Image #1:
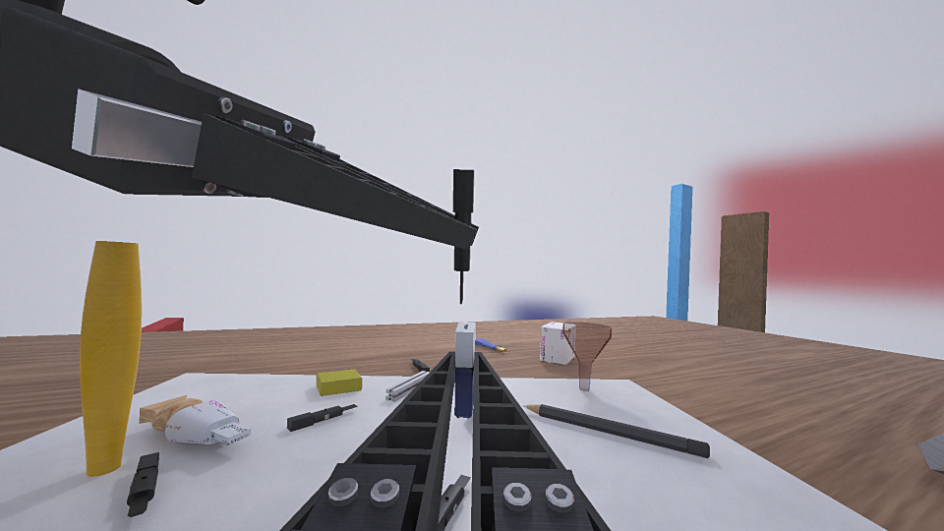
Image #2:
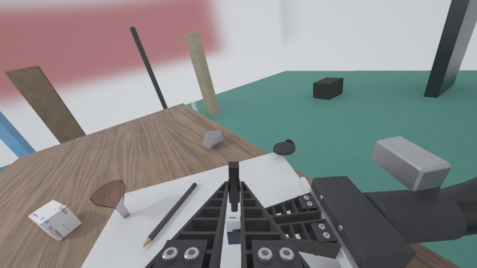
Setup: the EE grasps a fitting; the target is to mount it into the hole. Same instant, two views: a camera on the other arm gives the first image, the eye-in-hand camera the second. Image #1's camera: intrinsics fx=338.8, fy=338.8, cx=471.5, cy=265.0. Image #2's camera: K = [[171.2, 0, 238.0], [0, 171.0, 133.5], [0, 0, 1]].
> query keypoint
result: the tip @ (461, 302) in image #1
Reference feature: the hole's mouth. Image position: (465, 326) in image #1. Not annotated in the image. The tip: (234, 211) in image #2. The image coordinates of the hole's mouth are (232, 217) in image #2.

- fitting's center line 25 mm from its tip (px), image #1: (462, 242)
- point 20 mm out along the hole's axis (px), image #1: (466, 280)
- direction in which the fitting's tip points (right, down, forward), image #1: [-0.03, 0.98, 0.18]
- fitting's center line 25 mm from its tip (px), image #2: (234, 191)
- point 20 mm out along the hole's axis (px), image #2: (231, 203)
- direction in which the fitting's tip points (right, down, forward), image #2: [0.00, 0.89, 0.46]
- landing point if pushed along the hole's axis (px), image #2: (235, 219)
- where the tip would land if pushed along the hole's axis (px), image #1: (460, 328)
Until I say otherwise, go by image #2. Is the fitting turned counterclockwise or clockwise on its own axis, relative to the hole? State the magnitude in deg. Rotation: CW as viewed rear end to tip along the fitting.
Hard to tell from this view: probably between 8.0° clockwise and 27.0° counterclockwise. I'd look again from closer, or from another side.
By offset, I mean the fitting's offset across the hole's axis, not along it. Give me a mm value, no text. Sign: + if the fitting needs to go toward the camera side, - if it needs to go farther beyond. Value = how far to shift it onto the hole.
-2.2
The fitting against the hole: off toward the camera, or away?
toward the camera
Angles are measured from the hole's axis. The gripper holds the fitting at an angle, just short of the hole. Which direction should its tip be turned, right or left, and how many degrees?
Right, 2.6 degrees
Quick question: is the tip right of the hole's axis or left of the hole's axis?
right
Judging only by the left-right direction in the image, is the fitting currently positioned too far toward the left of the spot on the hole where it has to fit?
No
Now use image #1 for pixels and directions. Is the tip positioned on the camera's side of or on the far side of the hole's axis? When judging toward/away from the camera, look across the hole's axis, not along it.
camera's side
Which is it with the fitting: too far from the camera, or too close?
Too close to the camera, 2.2 mm.
